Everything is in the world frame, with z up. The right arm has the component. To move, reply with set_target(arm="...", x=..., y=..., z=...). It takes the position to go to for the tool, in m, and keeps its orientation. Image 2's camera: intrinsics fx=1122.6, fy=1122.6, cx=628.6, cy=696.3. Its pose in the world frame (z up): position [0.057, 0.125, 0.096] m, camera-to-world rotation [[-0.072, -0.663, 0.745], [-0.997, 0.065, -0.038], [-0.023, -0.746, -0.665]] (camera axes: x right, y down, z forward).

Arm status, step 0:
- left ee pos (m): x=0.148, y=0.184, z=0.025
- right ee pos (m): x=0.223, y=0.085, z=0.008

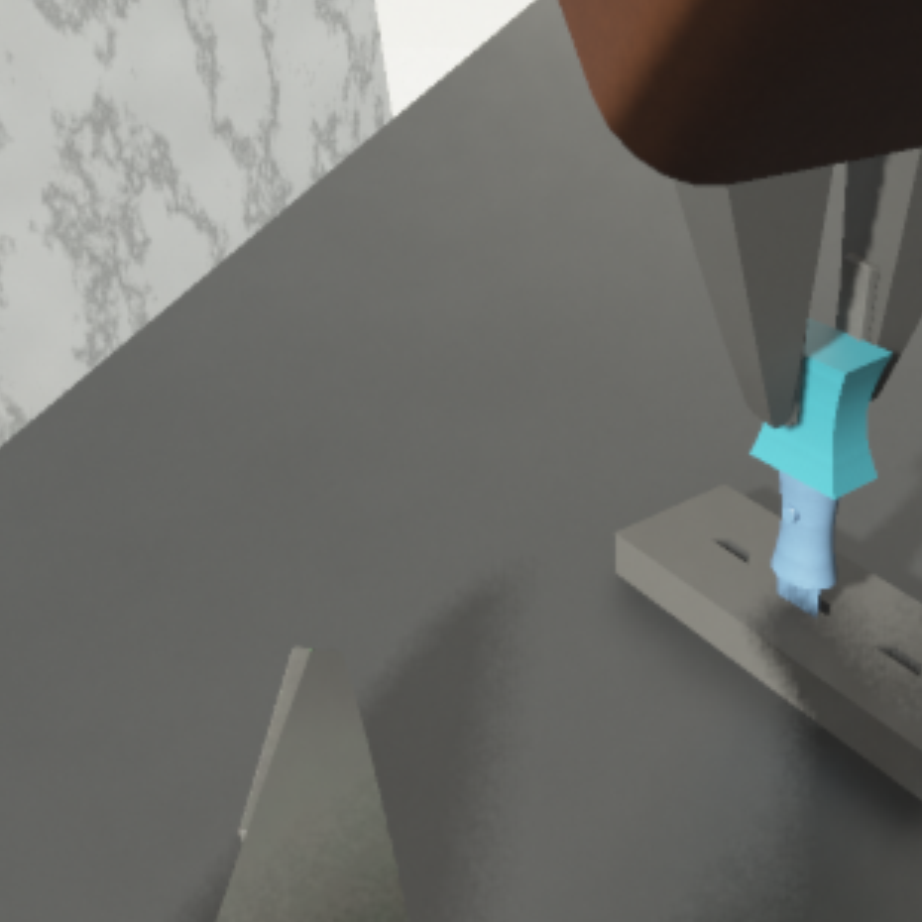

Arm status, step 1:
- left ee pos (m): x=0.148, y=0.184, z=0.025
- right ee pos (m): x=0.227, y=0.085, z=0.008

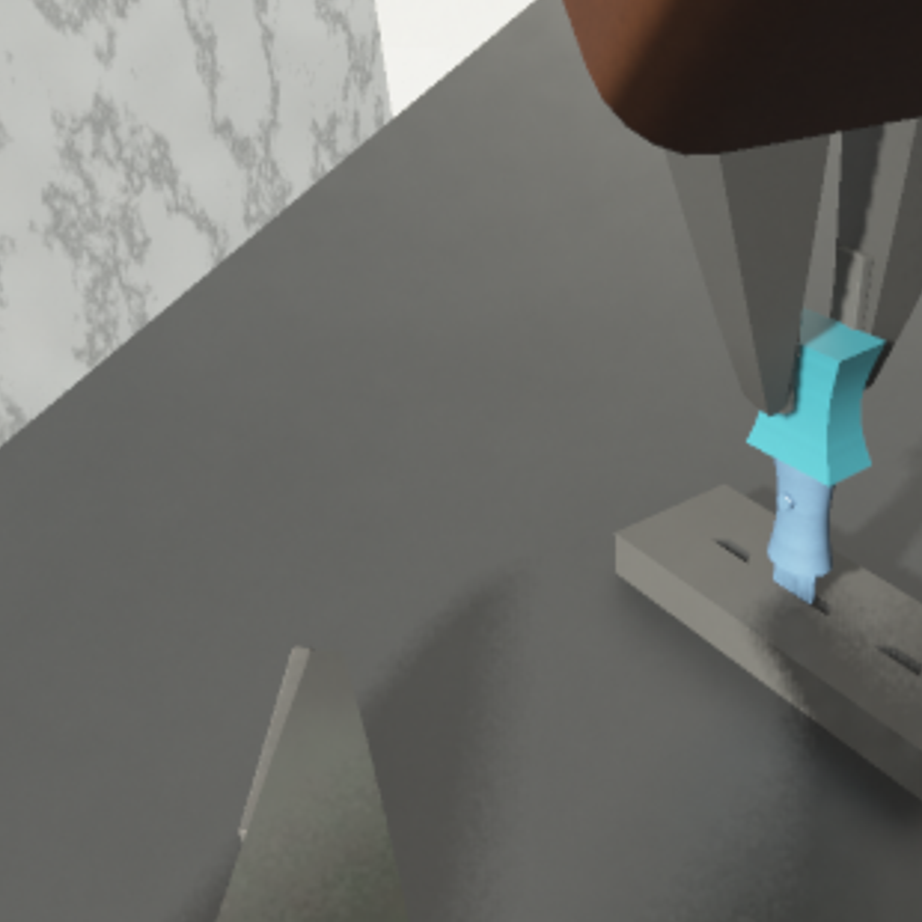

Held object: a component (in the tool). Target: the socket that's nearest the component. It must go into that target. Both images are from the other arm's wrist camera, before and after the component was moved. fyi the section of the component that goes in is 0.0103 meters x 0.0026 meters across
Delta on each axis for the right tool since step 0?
x=0.004, y=0.000, z=0.000
